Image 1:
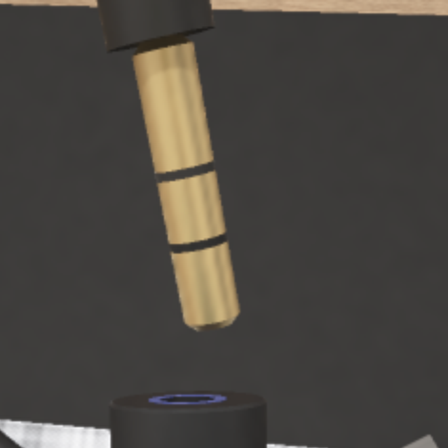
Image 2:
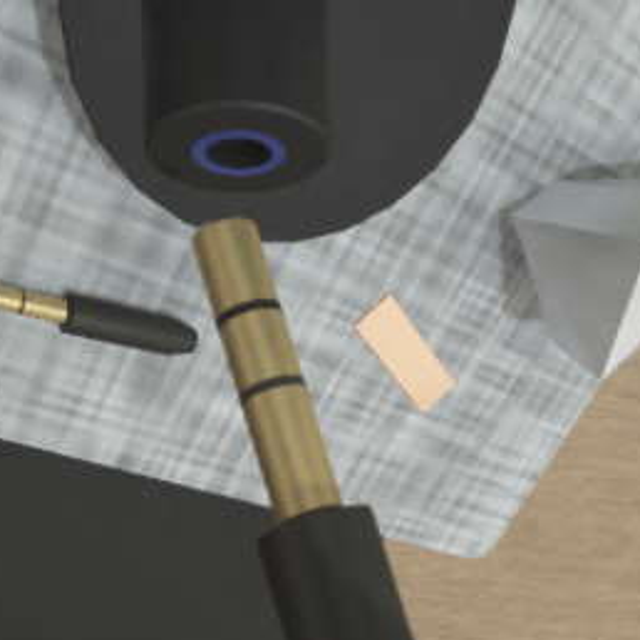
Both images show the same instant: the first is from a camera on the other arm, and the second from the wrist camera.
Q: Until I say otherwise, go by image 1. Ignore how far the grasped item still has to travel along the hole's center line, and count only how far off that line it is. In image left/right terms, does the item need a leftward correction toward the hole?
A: Yes
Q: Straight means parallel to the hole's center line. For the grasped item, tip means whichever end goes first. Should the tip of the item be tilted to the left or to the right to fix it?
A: The tip should be tilted to the left.
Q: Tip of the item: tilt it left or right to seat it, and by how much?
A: Left by 10°
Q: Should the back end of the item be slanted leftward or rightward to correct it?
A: It should be slanted rightward.
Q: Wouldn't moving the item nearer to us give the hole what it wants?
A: No
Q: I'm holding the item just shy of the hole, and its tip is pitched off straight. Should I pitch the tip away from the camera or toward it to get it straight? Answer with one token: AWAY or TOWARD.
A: TOWARD
